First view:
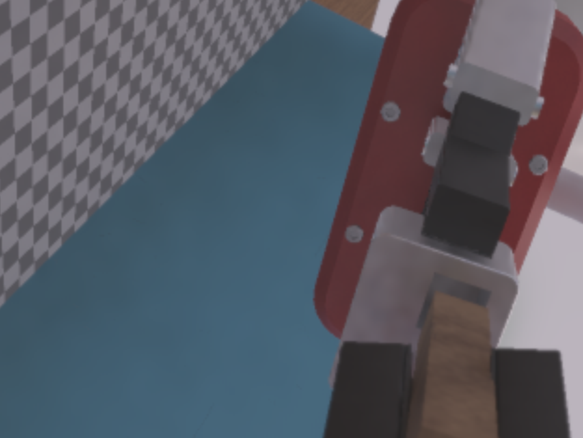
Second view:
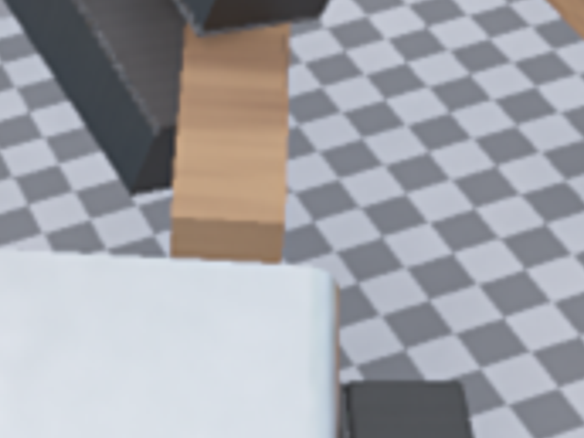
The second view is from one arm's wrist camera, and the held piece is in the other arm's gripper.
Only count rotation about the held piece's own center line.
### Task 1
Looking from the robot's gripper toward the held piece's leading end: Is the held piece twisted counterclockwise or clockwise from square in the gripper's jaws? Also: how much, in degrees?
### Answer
Clockwise, 17°
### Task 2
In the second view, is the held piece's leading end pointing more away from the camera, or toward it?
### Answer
Toward
